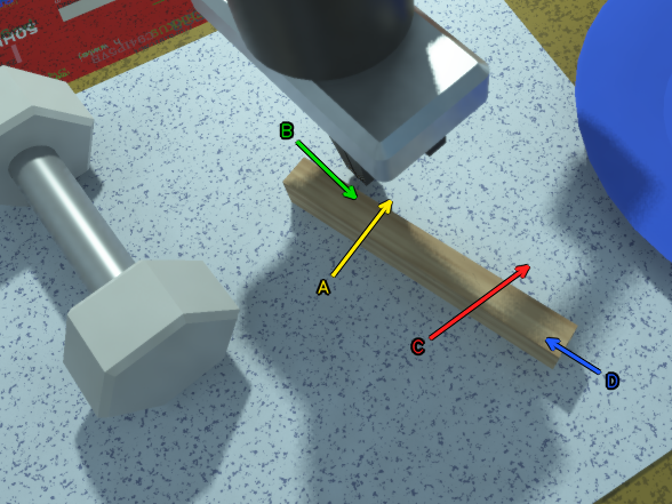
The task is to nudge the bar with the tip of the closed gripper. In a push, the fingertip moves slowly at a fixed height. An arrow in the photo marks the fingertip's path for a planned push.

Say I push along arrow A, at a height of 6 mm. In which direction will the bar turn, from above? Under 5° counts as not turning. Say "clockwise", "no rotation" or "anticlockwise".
clockwise
